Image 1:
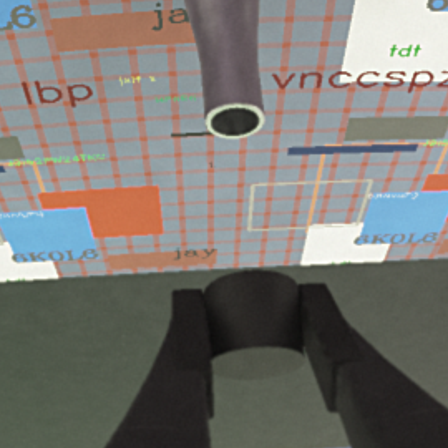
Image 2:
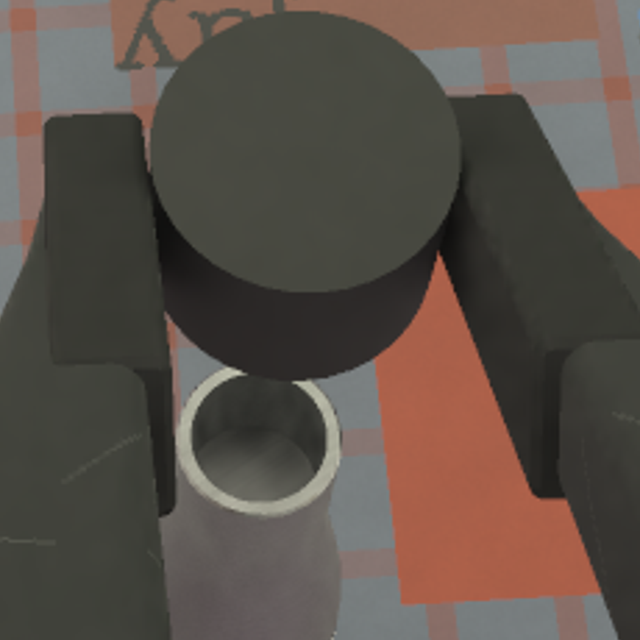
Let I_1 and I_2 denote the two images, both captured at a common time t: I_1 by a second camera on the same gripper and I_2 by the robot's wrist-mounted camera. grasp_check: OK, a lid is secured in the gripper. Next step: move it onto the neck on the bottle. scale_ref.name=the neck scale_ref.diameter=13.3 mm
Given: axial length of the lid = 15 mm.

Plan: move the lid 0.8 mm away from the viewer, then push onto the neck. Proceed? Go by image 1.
Yes. It's already straight, so go ahead.

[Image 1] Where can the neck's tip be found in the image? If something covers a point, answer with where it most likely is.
(235, 122)

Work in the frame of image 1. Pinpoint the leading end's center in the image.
(250, 289)

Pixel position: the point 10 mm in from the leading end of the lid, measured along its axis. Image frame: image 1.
(254, 337)

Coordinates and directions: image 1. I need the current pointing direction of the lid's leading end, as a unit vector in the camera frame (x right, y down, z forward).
[-0.04, -0.92, 0.38]

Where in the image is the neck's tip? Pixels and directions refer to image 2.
(259, 437)

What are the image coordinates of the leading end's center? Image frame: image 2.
(289, 248)

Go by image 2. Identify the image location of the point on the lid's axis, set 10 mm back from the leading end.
(299, 185)

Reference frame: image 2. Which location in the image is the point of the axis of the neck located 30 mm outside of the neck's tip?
(278, 298)

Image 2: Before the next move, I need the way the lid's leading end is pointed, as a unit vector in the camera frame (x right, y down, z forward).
[0.04, 0.41, 0.91]

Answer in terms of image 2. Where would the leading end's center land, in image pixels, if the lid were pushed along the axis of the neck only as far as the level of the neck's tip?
(260, 446)

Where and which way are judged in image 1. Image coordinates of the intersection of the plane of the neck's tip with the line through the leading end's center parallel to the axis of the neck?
(234, 120)
